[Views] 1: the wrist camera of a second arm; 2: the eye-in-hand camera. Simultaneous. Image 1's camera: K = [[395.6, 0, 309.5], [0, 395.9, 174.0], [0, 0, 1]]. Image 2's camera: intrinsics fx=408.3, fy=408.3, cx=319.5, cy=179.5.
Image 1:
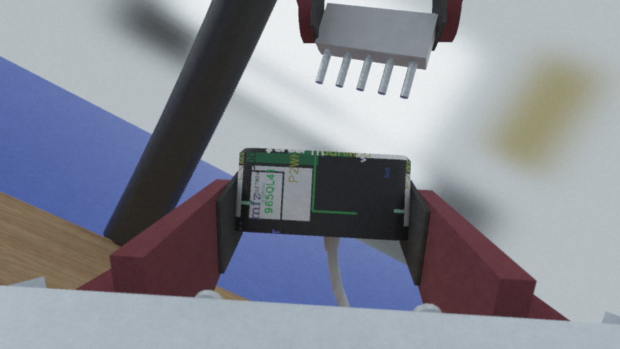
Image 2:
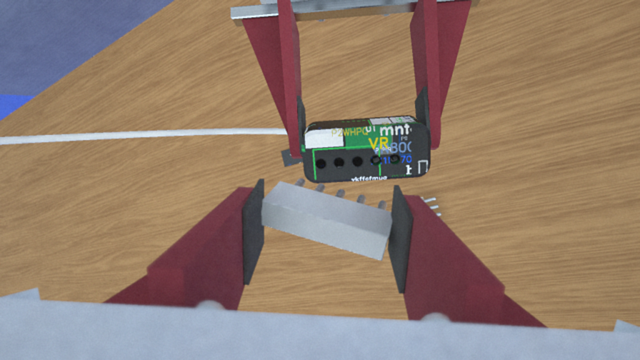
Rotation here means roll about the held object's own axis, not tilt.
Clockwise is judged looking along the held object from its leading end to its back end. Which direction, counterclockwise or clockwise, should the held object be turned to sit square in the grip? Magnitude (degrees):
8 degrees clockwise
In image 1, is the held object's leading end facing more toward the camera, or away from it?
Toward
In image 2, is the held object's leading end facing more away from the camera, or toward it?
Away
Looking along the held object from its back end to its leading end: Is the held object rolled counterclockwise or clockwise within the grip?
Clockwise
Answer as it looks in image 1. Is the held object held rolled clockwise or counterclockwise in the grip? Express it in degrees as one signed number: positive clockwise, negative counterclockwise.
-8
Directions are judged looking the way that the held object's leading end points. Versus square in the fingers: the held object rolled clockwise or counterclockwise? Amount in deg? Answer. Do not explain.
8 degrees clockwise
